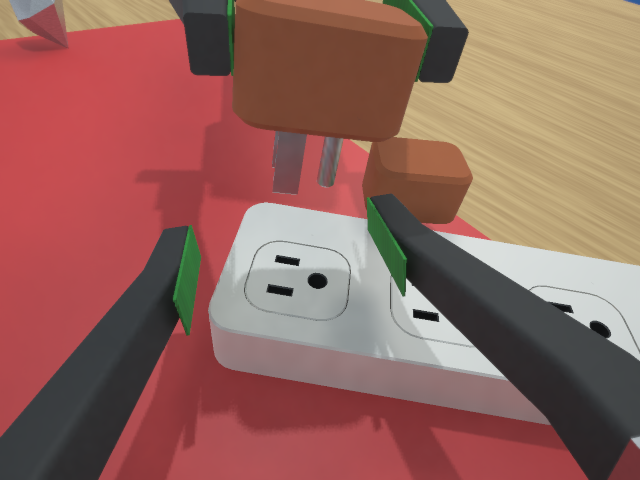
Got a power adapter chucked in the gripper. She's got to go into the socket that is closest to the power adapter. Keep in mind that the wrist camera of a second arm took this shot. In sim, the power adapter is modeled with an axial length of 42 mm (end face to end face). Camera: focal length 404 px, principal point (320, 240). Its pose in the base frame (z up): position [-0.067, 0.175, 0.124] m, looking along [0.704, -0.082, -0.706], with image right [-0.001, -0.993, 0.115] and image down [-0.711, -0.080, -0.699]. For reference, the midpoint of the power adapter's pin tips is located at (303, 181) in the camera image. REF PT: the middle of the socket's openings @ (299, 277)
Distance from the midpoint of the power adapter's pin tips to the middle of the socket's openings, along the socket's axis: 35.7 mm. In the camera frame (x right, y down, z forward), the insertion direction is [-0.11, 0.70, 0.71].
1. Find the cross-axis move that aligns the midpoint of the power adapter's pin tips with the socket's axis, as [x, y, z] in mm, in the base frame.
[-3.4, -2.0, 0.0]
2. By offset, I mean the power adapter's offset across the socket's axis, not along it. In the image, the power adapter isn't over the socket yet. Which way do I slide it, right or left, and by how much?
Right, 2.1 mm
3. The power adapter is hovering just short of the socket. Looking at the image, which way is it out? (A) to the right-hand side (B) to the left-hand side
B
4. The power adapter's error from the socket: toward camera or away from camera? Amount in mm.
Away from camera, 3.3 mm.
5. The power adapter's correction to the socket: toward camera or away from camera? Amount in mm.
Toward camera, 3.3 mm.
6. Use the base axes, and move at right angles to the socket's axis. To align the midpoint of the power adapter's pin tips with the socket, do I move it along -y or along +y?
-y
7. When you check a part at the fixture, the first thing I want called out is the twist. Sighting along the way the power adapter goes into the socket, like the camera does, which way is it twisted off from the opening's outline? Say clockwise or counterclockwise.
counterclockwise
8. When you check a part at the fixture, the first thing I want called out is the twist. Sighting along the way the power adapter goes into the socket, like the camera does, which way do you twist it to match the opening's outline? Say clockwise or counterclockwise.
clockwise
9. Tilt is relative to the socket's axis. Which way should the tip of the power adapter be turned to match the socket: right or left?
Right
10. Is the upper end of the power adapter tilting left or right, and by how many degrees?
Right, 2.7 degrees
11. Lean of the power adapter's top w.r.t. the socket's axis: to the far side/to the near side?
Far side
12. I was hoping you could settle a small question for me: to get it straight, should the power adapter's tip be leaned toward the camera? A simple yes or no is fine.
No
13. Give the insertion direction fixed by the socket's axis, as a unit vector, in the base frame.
[0.00, 0.00, -1.00]
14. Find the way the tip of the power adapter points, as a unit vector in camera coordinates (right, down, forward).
[-0.17, 0.78, 0.61]
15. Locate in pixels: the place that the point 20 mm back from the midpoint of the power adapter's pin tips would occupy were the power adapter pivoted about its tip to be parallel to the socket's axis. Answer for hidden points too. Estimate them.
(310, 112)
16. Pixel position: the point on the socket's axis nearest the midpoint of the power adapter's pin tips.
(310, 190)
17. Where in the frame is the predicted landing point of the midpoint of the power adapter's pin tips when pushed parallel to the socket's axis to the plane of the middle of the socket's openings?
(293, 269)
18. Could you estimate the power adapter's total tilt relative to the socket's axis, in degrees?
7.7
